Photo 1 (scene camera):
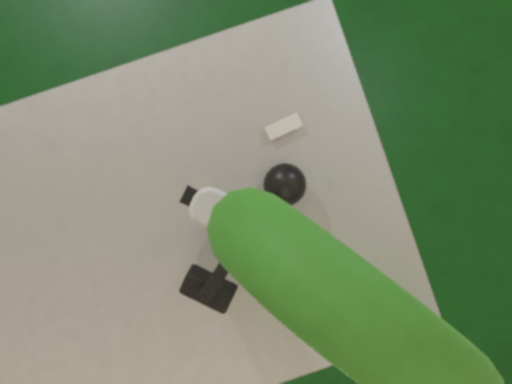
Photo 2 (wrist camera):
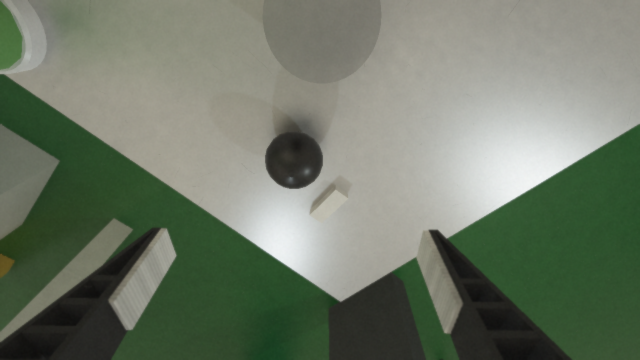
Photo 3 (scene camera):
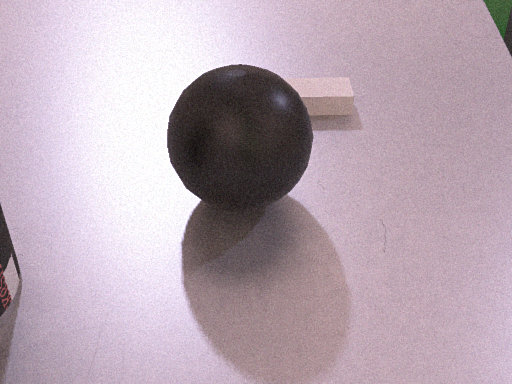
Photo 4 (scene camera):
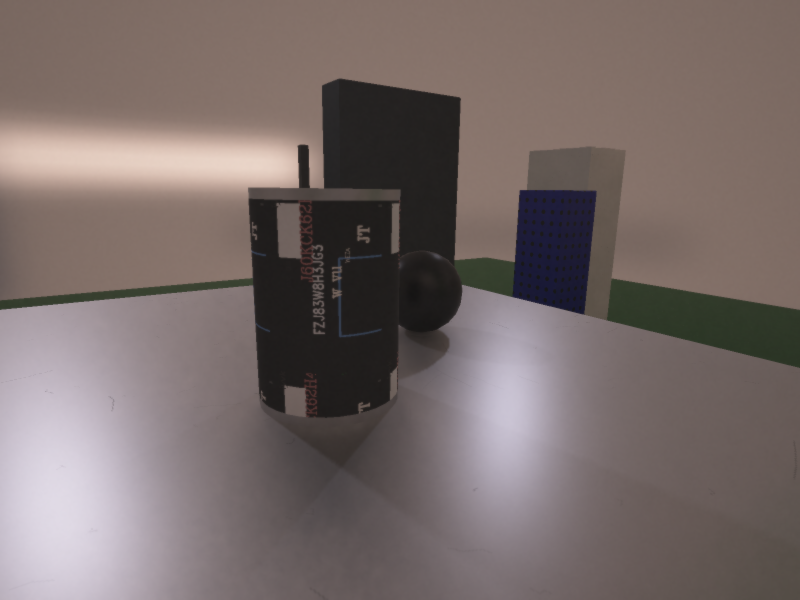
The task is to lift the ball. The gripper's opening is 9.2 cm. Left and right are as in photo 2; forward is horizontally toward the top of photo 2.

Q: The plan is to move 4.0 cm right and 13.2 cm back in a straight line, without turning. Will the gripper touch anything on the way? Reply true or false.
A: false
